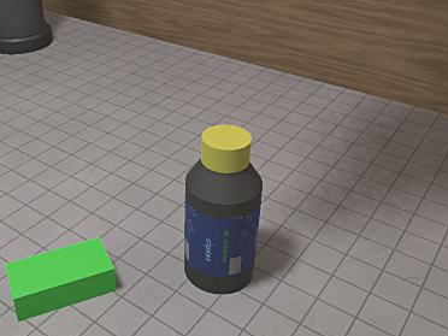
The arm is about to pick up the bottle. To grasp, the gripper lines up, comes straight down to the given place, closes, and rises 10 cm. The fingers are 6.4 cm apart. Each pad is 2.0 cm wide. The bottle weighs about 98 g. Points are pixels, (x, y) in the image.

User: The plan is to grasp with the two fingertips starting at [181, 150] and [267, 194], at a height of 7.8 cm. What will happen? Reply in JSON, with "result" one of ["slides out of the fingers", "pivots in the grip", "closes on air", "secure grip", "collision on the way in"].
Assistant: {"result": "secure grip"}
